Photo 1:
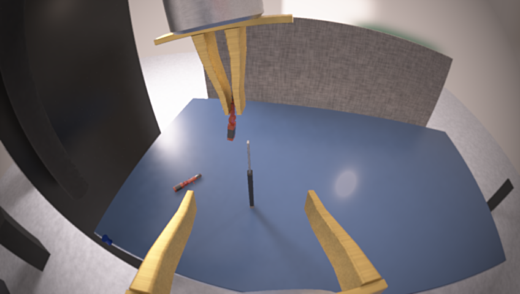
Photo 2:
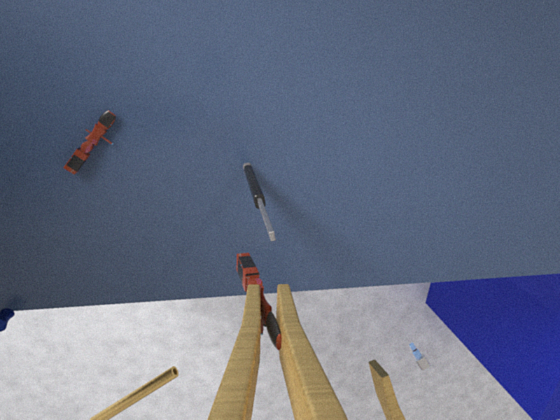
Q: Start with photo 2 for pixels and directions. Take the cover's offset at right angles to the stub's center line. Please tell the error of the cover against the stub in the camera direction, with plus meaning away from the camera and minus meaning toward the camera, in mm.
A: +4 mm
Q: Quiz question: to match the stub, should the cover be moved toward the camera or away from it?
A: Toward it
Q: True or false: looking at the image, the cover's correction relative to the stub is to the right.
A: True
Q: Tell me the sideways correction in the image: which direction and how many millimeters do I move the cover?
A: Right, 20 mm
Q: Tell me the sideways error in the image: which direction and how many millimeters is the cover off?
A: Left, 20 mm
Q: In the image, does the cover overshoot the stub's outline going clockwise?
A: Yes.
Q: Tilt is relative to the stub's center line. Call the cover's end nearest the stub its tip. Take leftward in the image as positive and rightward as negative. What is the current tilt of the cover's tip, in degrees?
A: 8°
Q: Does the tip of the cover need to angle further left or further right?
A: Further right
